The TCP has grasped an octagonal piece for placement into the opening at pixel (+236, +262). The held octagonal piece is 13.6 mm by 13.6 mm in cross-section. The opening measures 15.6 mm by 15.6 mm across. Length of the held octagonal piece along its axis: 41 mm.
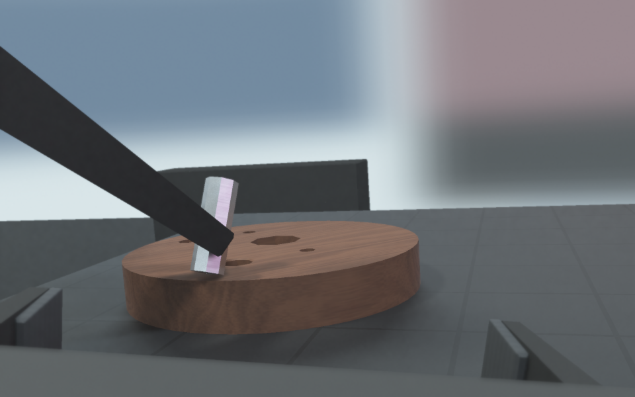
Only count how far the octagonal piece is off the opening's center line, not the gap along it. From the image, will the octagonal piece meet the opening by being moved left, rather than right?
No
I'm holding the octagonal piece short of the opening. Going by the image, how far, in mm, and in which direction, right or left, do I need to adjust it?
13.6 mm, right
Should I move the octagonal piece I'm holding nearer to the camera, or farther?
I should move it farther.
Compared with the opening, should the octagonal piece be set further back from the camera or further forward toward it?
Further back
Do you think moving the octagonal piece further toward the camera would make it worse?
Yes
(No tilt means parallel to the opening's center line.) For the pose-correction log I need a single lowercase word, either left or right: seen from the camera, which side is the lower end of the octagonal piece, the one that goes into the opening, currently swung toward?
left
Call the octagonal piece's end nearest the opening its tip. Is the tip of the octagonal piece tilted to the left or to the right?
The tip is tilted to the left.
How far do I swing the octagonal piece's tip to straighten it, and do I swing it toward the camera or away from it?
16°, away from the camera
